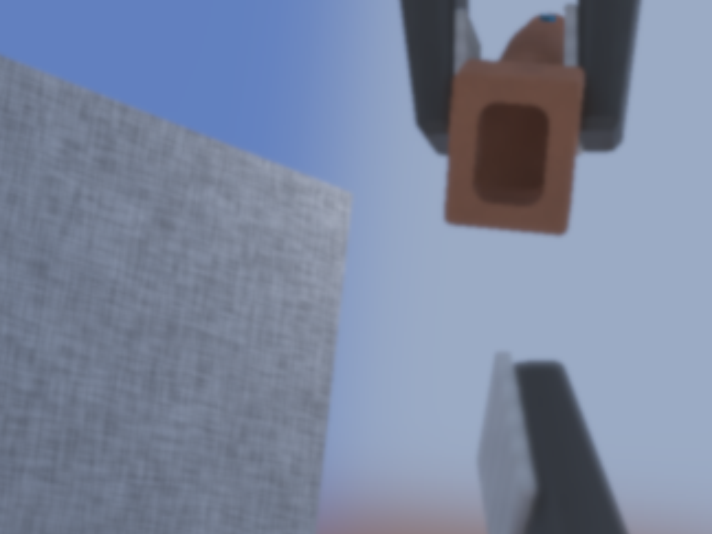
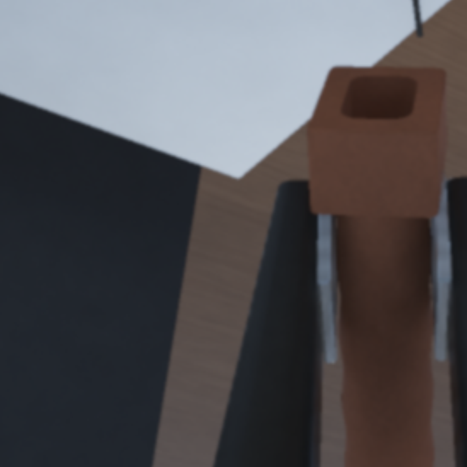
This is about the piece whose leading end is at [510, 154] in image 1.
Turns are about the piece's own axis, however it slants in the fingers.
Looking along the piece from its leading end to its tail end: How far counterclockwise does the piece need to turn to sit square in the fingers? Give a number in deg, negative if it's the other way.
6.6
